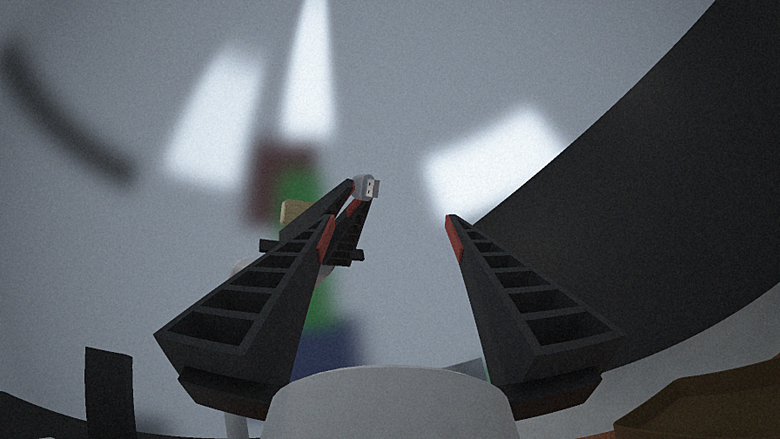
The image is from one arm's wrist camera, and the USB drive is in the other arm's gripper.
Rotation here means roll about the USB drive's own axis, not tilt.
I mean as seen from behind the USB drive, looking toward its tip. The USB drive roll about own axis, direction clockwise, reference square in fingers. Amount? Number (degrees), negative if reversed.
4
